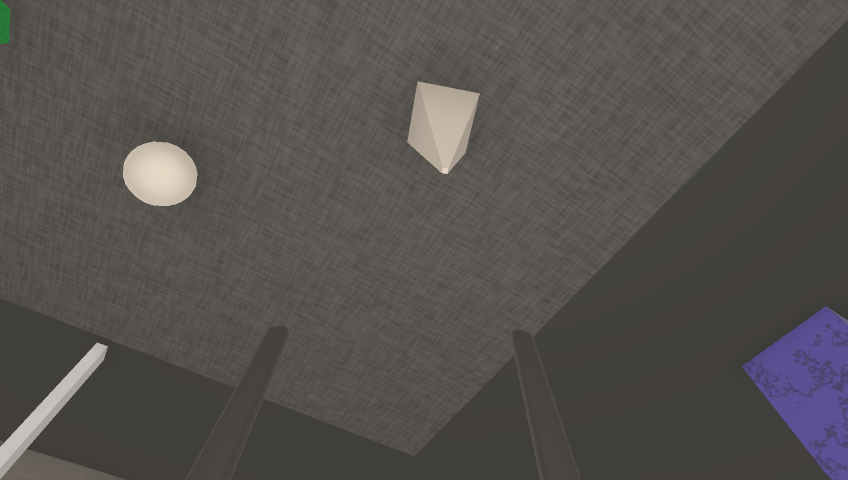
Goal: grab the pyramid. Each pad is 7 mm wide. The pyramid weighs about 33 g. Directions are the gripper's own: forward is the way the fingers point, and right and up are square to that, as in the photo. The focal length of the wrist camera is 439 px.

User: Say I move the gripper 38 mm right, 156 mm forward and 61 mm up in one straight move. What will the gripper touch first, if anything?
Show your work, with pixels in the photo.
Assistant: Path of the gripper's tip: (399, 333) to (484, 56)
Height above the table: 150 mm to -6 mm
After 166 mm, a finger hits the table at (549, 59).
Answer: The table
